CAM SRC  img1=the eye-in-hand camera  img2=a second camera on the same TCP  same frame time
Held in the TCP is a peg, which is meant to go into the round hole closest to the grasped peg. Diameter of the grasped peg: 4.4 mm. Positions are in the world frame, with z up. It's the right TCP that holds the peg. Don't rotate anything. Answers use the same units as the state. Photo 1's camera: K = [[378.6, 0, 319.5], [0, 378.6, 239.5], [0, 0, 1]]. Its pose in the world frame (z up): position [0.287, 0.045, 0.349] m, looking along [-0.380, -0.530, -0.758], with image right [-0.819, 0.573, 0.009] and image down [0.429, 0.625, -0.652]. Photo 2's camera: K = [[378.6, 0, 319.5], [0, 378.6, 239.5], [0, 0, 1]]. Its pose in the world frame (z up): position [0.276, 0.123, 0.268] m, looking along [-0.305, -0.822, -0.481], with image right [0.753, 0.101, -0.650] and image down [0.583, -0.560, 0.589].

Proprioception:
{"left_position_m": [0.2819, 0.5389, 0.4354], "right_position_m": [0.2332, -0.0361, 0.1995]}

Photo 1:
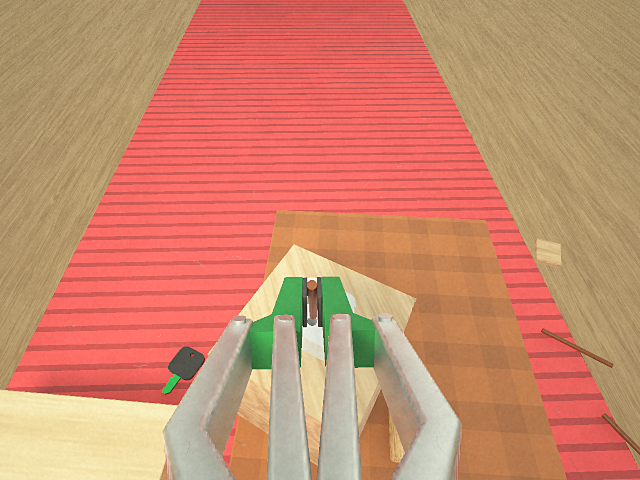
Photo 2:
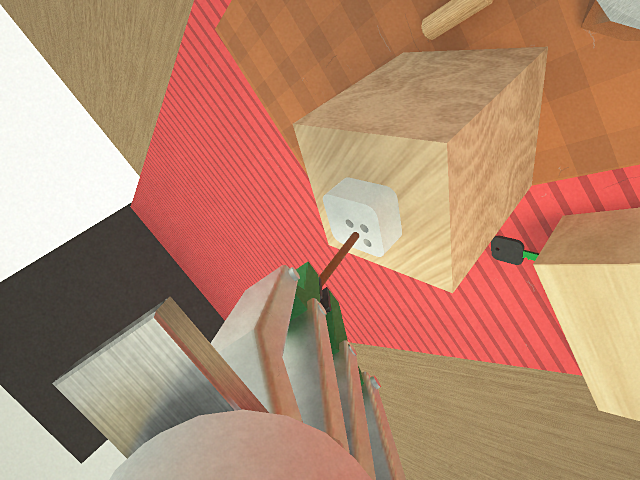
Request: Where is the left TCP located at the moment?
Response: [0.2819, 0.5389, 0.4354]
